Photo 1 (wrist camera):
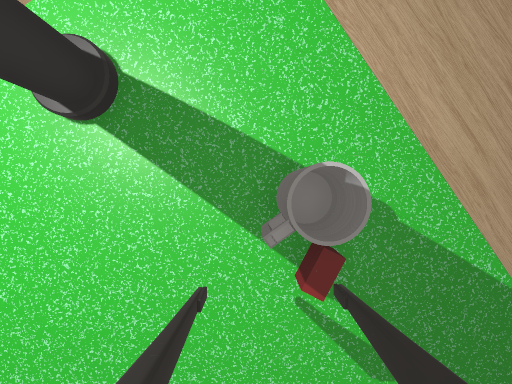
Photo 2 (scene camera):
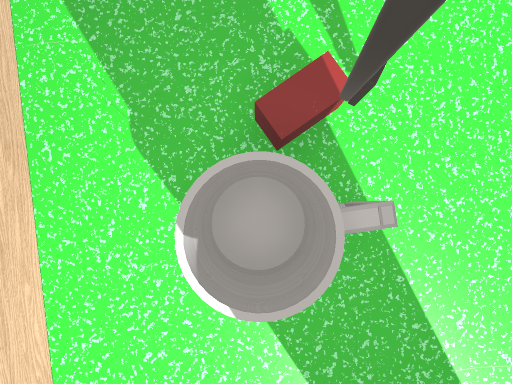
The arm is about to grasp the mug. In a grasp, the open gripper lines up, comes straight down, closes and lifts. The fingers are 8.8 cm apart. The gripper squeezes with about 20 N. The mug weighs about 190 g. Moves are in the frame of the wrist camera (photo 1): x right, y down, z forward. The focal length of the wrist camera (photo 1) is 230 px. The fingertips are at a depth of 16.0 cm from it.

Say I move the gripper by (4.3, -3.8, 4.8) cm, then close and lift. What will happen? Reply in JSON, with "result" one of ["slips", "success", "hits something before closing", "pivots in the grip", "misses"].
{"result": "success"}

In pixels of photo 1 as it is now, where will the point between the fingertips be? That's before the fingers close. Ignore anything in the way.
(314, 225)
